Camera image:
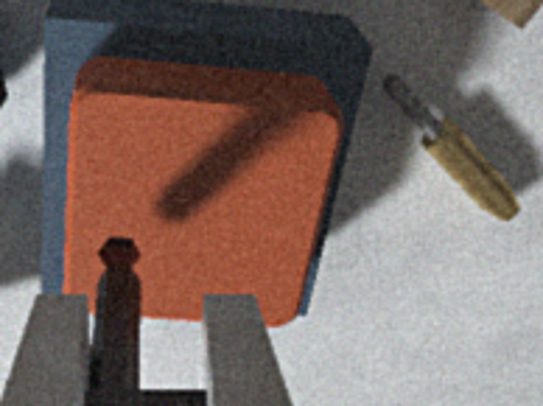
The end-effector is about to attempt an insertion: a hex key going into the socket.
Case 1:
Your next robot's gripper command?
Turn the hex key 5° clockwise, as seen from its rear end. Then guide it straight in.
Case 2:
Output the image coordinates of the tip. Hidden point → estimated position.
(119, 279)
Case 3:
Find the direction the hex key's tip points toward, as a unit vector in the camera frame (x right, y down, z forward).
[0.00, -0.60, 0.80]
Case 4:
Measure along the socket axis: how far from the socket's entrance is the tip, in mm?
9.8 mm
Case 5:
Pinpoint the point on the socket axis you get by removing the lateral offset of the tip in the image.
(118, 279)
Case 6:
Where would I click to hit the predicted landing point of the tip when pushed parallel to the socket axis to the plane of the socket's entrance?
(120, 254)
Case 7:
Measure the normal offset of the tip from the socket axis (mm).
0.2 mm
